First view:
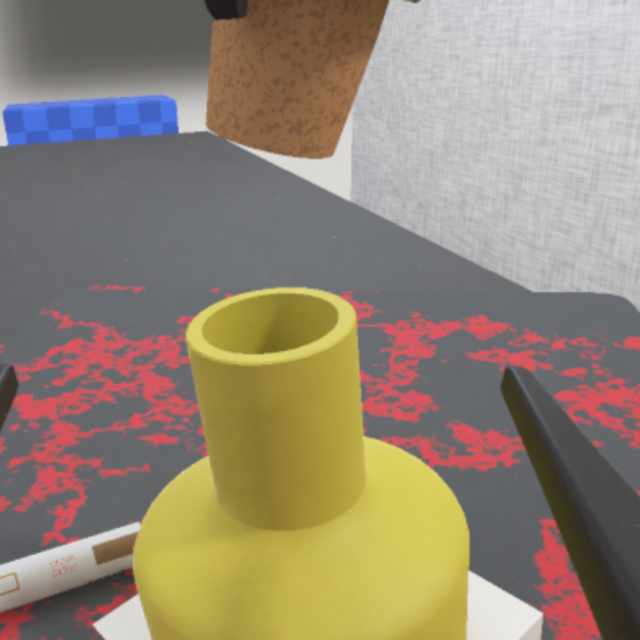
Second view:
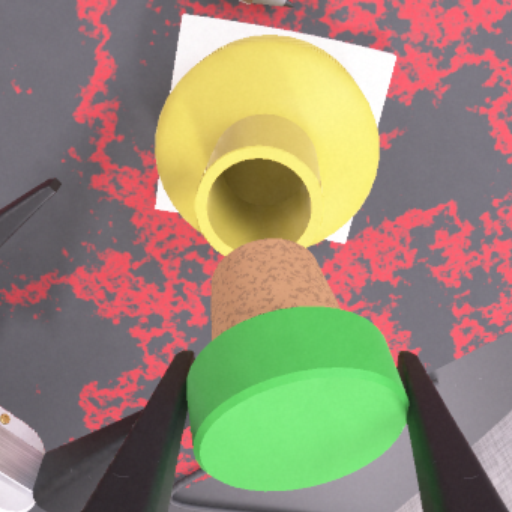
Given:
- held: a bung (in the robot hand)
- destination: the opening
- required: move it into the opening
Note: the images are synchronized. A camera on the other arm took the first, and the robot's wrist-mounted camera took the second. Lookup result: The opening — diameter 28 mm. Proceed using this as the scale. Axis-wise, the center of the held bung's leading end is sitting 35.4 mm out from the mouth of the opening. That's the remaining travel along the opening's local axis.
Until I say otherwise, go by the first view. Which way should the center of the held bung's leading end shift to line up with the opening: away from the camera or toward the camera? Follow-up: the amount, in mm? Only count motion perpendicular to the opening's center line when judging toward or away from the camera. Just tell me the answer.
toward, 0.5 mm
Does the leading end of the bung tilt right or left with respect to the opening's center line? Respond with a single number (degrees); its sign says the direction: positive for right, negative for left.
-19
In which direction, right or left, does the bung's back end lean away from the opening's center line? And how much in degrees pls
right, 19°
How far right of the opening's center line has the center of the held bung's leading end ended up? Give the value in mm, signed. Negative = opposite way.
+4.2
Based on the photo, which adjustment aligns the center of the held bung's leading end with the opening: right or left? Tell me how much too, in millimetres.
left, 4.2 mm
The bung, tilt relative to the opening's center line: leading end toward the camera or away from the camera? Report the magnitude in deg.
away, 1°
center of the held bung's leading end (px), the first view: [270, 138]
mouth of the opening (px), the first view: [269, 321]
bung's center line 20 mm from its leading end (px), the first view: [297, 14]
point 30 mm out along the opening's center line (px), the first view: [250, 172]
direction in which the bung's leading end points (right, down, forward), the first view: [-0.21, 0.84, 0.50]
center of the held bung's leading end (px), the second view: [265, 280]
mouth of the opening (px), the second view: [258, 208]
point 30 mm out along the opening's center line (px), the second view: [252, 257]
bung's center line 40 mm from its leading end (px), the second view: [304, 440]
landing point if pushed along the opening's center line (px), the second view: [270, 219]
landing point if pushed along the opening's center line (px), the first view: [290, 317]
